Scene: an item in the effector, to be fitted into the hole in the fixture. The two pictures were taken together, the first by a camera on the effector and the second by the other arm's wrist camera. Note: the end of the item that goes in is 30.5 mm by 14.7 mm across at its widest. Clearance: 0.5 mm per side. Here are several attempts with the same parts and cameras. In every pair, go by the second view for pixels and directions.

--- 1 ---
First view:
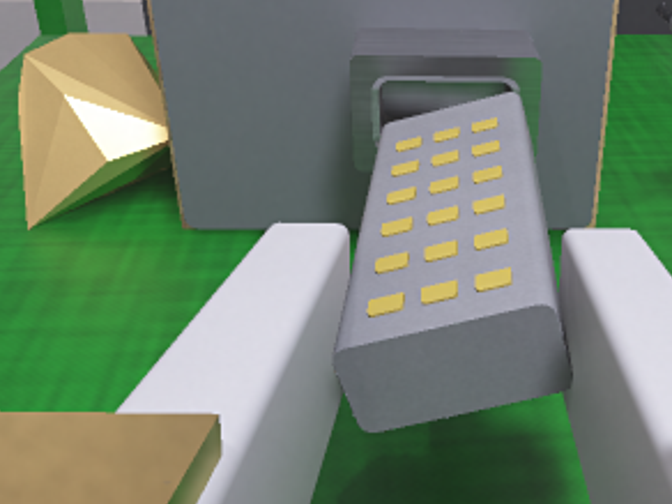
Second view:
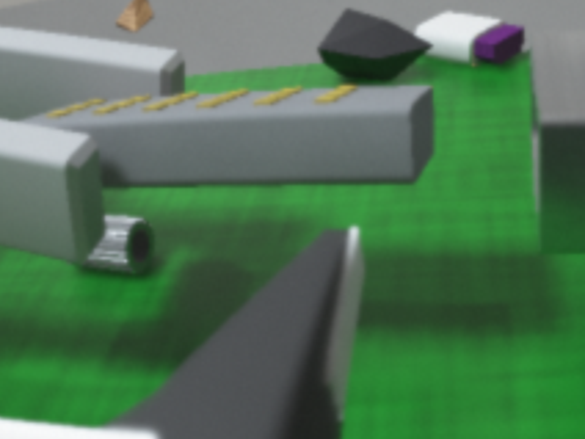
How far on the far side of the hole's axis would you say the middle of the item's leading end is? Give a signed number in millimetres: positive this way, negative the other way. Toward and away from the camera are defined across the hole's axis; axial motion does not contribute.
-2.8
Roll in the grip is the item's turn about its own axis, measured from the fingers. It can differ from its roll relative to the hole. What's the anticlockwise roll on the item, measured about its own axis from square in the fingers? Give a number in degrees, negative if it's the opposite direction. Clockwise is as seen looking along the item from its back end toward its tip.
16
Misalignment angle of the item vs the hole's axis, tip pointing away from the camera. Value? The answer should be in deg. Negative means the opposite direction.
-2

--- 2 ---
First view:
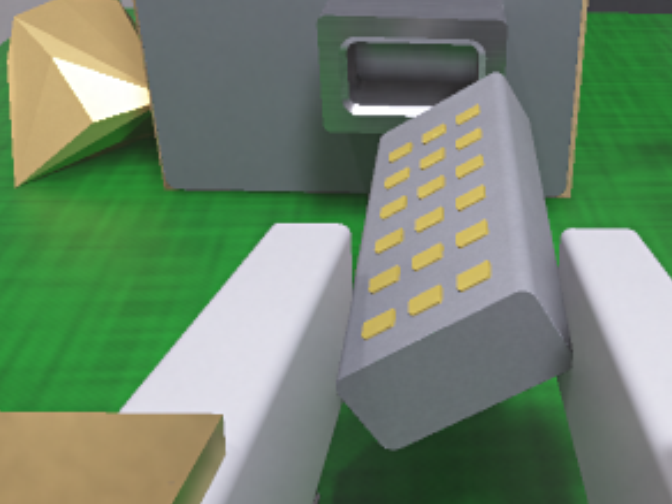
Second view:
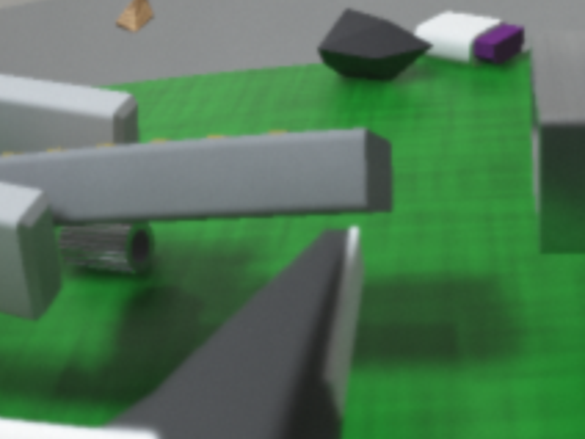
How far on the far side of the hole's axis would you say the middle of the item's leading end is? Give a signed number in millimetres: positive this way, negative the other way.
-7.8
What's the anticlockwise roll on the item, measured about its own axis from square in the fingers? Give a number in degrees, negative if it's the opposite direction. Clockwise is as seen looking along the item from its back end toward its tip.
32
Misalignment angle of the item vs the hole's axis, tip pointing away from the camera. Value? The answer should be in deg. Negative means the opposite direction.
0
